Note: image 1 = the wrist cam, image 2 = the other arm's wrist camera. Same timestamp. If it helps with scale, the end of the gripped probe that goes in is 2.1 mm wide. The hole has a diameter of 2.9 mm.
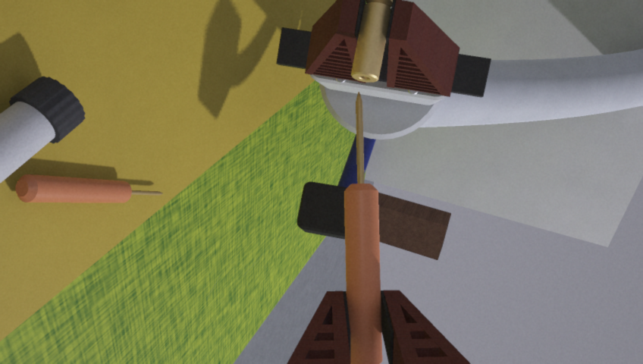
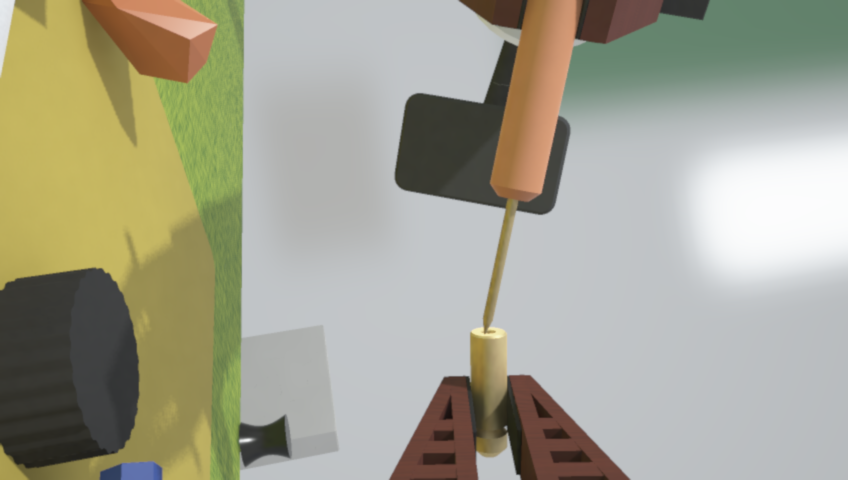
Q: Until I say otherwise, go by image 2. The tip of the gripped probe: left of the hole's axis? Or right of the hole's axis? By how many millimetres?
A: Left, 0.7 mm
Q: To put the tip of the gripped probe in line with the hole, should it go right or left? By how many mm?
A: Right, 0.7 mm
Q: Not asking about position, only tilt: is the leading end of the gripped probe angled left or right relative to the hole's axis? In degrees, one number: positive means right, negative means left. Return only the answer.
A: -12.1
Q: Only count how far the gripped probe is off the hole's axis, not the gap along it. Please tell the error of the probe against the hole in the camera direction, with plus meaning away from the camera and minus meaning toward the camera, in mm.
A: -8.4 mm
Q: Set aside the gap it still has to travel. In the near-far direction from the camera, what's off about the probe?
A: It's too near the camera.
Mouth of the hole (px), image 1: x=364, y=78
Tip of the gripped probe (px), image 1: x=358, y=91
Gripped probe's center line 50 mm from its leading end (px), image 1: x=362, y=261
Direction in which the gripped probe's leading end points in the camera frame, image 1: [-0.02, -1.00, 0.07]
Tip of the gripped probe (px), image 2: x=484, y=334
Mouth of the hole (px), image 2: x=488, y=331
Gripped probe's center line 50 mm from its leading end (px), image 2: x=537, y=81
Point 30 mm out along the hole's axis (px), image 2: x=487, y=190
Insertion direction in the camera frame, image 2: [0.02, 0.99, 0.12]
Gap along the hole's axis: 1.8 mm
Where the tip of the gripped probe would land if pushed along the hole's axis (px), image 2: x=484, y=342
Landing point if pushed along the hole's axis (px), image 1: x=359, y=85
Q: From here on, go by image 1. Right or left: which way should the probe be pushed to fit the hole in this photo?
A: It should be pushed to the right.
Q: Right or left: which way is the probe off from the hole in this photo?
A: It's off to the left.
